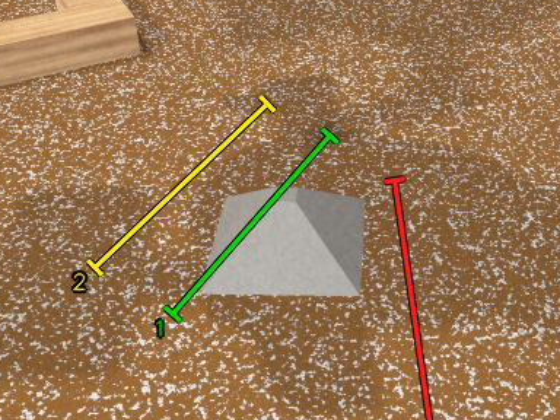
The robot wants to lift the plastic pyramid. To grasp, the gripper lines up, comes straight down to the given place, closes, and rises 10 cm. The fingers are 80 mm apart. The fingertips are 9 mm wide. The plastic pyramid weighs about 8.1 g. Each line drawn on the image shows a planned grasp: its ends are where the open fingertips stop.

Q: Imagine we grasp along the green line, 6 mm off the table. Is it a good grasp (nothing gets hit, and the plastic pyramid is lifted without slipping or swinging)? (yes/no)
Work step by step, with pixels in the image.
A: Open fingertips: (172, 313) and (329, 135)
Way in: clear.
The fingers overlap it by 10 mm from their tips.
They meet a corner or a slope.
That's too steep for friction to hold.
Answer: no
